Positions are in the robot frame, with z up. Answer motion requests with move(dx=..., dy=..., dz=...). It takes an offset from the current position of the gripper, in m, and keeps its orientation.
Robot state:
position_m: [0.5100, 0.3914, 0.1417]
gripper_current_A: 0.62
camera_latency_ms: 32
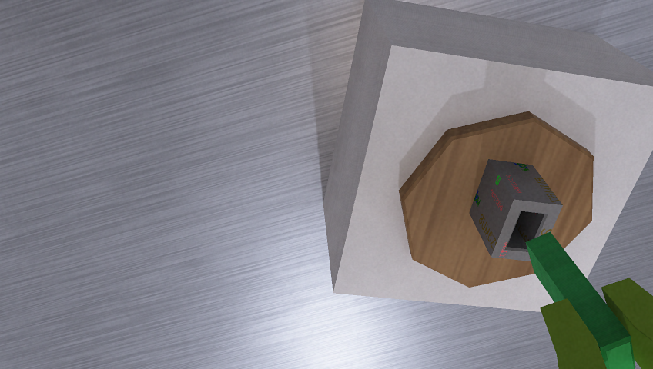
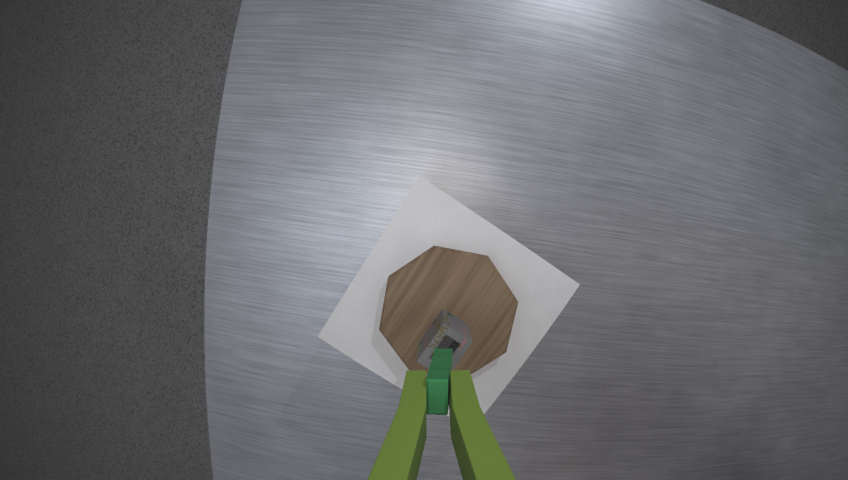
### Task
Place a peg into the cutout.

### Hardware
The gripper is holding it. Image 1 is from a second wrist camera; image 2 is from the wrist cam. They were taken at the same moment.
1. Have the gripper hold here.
move(dx=0.0000, dy=0.0000, dz=0.0000)
